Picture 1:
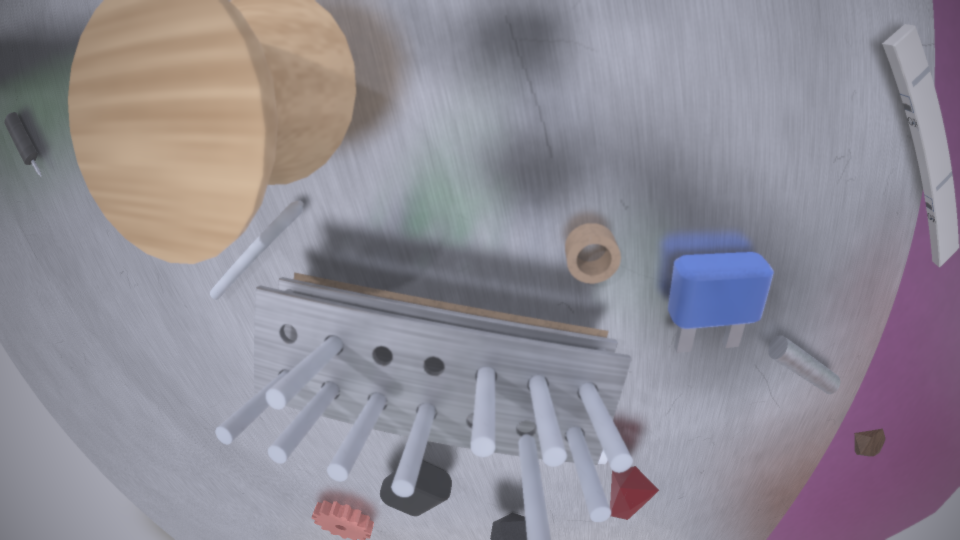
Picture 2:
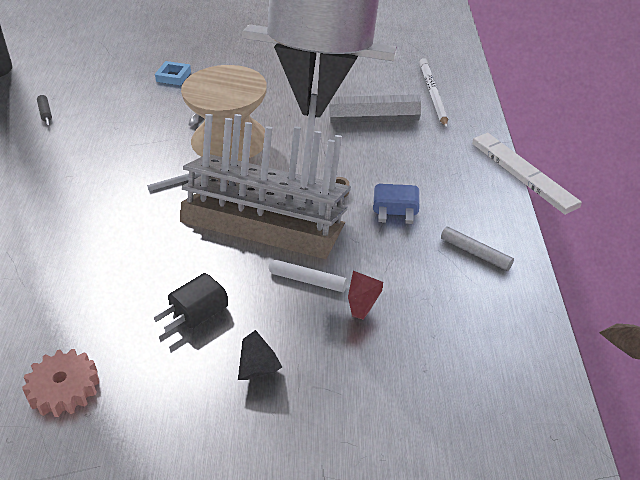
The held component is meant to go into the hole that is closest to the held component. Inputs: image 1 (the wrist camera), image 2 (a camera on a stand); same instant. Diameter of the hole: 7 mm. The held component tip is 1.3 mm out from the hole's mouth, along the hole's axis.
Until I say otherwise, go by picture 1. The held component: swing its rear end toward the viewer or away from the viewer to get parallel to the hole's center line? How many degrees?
0°

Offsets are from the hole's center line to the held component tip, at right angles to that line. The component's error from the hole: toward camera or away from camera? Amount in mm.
Away from camera, 2.5 mm.

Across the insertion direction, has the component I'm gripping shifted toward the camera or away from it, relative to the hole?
It has shifted away from the camera.
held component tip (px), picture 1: (526, 437)
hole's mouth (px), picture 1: (526, 429)
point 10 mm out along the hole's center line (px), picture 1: (528, 444)
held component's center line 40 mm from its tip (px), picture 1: (536, 514)
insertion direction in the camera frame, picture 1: [0.03, -0.16, 0.99]
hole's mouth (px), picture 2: (304, 188)
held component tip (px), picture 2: (303, 187)
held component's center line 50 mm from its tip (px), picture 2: (311, 125)
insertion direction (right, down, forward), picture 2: [-0.12, 0.92, 0.38]
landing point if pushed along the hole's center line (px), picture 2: (303, 189)
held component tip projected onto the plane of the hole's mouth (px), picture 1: (526, 435)

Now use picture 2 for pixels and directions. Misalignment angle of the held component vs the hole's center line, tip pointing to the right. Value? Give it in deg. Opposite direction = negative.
0
